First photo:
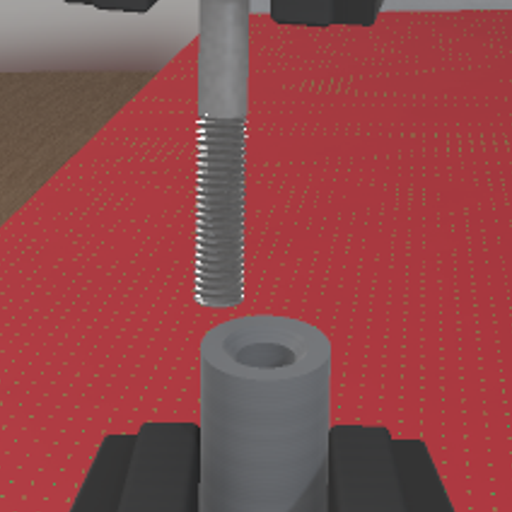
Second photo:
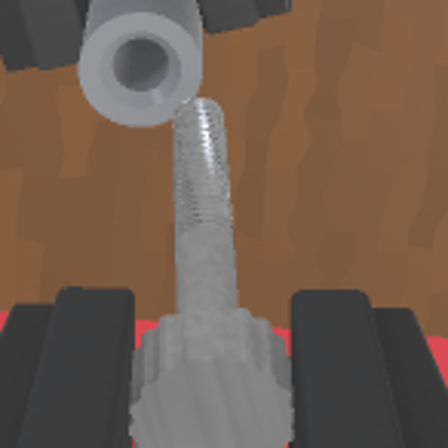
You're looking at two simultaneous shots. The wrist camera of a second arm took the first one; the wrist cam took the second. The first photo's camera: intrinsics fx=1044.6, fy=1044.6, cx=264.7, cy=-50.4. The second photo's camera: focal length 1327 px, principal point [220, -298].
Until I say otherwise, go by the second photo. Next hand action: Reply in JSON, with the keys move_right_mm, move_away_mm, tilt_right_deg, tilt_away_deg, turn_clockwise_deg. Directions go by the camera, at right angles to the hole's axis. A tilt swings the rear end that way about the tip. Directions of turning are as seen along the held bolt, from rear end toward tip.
{"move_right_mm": -5.8, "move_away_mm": -3.7, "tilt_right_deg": -2, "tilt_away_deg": -8, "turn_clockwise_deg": 0}
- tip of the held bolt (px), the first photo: [218, 300]
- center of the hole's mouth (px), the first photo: [265, 345]
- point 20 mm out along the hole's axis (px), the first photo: [268, 134]
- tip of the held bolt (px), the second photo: [198, 117]
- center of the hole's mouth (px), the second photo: [140, 70]
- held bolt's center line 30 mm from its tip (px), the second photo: [210, 365]
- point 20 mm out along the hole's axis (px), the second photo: [130, 182]
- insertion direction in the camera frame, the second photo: [-0.02, -0.19, 0.98]
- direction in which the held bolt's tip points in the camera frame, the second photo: [-0.04, -0.32, 0.95]
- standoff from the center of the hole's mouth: 1.9 mm
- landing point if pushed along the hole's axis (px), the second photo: [198, 107]
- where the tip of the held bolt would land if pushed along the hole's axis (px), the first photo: [218, 319]
